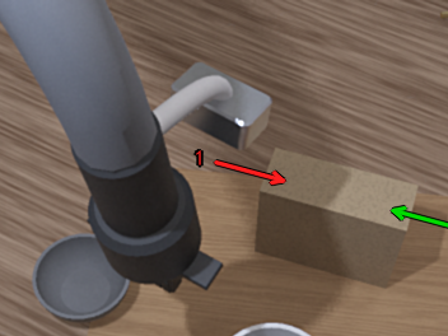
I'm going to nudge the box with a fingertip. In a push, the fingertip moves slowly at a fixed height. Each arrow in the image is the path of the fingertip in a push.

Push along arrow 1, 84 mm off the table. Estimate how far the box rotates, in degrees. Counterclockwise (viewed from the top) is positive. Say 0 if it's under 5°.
0

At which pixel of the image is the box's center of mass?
(332, 220)

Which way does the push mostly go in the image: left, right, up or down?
right
